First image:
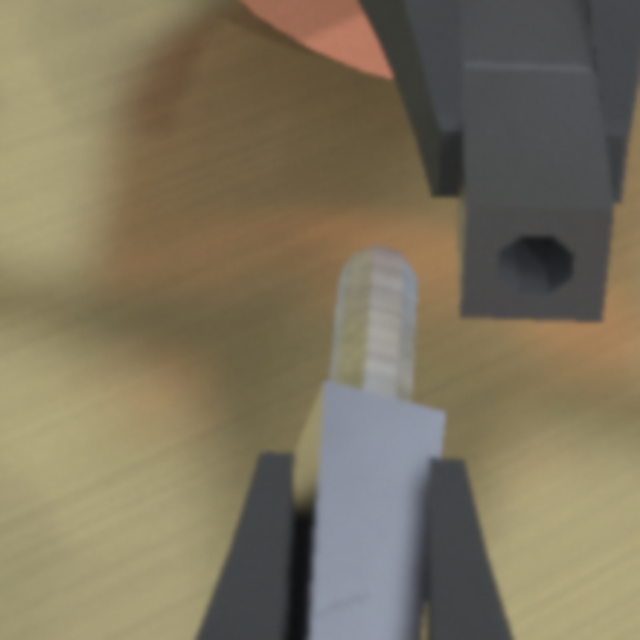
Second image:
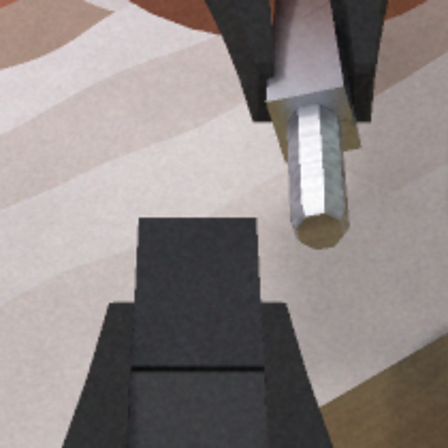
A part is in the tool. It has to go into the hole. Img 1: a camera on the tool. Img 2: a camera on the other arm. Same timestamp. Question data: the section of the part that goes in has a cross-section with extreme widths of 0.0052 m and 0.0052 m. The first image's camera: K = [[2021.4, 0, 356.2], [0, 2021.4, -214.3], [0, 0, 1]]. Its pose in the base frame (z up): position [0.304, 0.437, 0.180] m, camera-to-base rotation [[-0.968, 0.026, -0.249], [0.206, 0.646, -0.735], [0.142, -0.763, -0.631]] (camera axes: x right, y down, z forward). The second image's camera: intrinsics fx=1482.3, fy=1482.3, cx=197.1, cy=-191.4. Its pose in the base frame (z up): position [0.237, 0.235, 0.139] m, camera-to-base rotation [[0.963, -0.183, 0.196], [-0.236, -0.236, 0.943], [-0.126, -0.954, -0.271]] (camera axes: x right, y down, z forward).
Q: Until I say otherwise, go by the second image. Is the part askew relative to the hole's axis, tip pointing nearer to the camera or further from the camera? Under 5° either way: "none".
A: none
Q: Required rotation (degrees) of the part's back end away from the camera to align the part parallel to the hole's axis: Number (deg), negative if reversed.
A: -2
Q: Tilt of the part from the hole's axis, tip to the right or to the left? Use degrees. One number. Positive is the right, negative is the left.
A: -2
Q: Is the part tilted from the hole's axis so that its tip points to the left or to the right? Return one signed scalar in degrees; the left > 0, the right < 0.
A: 2
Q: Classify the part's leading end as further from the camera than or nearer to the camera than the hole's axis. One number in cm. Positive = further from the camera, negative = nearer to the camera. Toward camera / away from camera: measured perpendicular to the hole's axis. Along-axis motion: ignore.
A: -0.1
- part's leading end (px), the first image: (379, 268)
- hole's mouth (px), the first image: (535, 264)
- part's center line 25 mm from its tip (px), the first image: (358, 554)
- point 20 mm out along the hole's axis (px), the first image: (551, 474)
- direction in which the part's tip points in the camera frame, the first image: [0.06, -0.49, 0.87]
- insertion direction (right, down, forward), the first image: [0.03, -0.46, 0.89]
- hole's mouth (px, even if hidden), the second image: (197, 261)
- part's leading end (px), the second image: (320, 231)
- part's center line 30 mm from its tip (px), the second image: (309, 45)
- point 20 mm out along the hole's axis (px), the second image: (197, 120)
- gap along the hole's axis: 0.2 cm
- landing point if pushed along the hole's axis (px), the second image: (322, 250)
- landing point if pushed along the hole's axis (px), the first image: (379, 245)
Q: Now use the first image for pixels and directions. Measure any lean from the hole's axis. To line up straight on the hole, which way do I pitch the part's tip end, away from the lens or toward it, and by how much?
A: Away from the lens, 2°
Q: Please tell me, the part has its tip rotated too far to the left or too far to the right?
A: Too far to the right.
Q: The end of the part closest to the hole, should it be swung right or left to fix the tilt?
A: It should be swung left.
